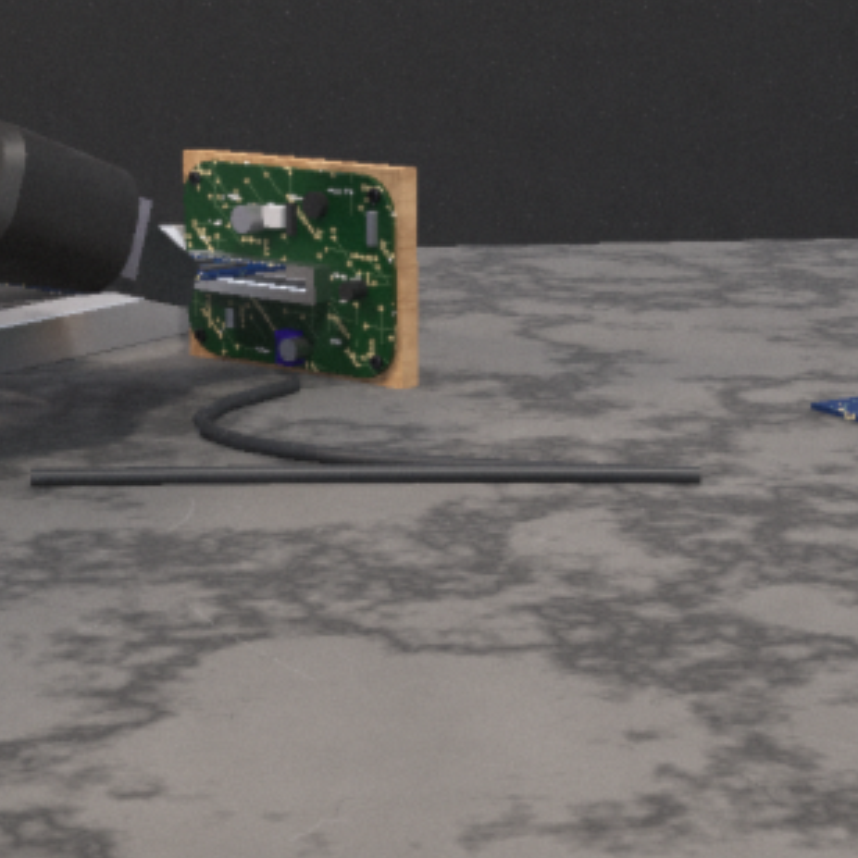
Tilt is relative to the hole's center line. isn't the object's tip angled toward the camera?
yes

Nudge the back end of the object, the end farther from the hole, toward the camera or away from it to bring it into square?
Toward the camera

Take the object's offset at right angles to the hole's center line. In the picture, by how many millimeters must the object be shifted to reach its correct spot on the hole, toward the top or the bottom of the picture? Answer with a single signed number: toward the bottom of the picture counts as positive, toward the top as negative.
+5.1 mm

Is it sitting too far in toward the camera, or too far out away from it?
Too far in toward the camera

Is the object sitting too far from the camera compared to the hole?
No

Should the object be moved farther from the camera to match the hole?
Yes
